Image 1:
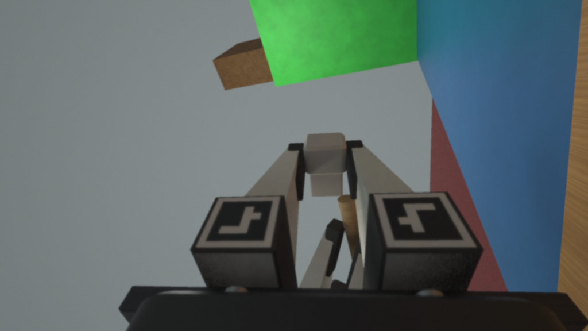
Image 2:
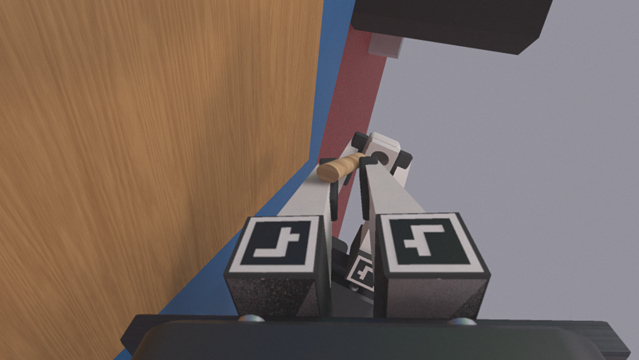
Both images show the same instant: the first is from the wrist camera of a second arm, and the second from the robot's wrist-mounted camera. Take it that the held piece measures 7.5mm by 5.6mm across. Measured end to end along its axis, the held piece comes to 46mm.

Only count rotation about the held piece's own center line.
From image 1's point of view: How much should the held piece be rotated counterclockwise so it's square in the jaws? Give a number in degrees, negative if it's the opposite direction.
-20
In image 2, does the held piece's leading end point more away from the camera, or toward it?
away
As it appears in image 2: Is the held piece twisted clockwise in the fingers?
yes
